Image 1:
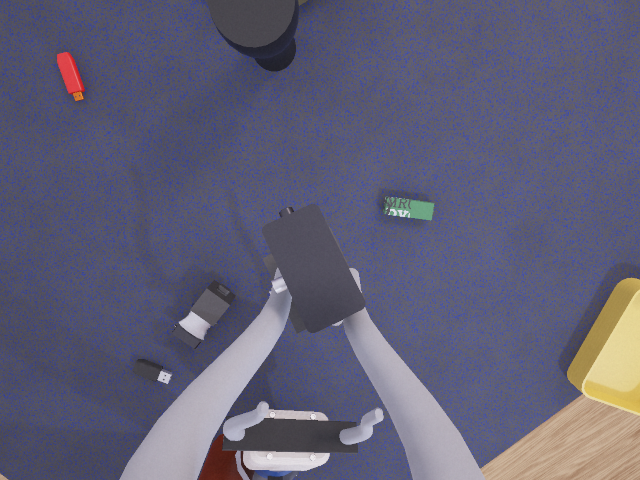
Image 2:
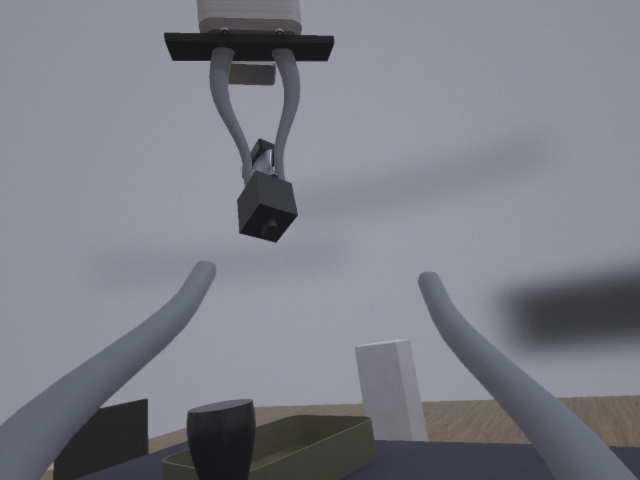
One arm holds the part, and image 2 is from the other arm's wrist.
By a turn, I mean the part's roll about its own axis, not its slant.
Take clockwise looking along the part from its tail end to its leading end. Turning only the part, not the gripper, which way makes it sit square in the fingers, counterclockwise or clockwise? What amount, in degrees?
Clockwise, 28°
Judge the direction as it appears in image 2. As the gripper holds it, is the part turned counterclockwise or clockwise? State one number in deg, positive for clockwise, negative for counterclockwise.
28
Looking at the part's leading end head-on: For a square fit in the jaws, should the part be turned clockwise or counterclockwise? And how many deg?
Counterclockwise, 28°
